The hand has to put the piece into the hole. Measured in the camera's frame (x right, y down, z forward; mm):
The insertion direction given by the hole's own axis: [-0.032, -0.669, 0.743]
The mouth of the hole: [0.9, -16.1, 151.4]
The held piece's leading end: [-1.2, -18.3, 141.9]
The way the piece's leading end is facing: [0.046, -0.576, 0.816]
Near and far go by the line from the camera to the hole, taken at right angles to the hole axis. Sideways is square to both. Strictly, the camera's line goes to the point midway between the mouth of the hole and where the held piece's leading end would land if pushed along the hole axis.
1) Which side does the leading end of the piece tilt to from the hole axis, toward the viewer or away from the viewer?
away

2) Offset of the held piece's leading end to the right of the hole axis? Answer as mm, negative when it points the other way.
-1.9

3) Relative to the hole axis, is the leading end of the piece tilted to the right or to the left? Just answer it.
right

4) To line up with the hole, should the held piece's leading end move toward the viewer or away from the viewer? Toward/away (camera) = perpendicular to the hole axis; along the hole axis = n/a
away
